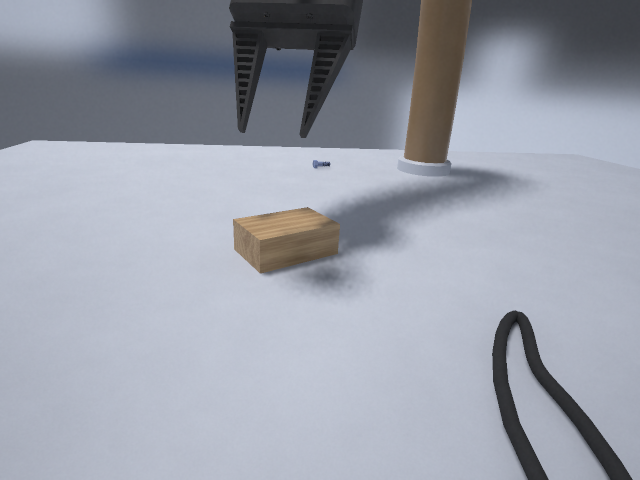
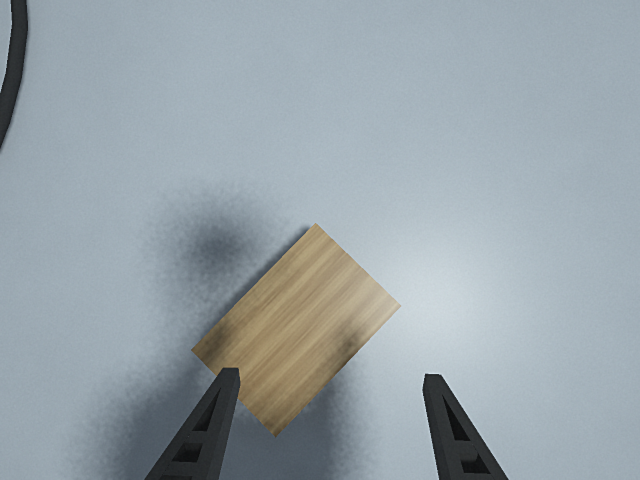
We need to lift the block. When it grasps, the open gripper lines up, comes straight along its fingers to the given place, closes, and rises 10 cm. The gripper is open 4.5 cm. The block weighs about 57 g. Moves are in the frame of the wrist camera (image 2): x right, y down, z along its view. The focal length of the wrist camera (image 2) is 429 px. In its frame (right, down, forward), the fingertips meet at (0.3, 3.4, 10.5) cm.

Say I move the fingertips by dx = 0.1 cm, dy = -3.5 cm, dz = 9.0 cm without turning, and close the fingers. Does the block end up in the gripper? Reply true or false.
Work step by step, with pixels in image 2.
Open fingertips: (278, 236) and (377, 238)
Their height above the table: 0.8 cm
Way in: a finger hits the block at (268, 270).
Answer: false

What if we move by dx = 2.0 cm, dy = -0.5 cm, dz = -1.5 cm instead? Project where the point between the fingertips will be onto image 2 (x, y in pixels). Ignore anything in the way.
(425, 377)

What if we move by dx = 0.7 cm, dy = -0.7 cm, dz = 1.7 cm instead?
(353, 336)

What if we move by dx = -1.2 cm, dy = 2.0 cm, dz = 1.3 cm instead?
(287, 437)

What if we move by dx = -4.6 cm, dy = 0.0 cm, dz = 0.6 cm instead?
(153, 371)
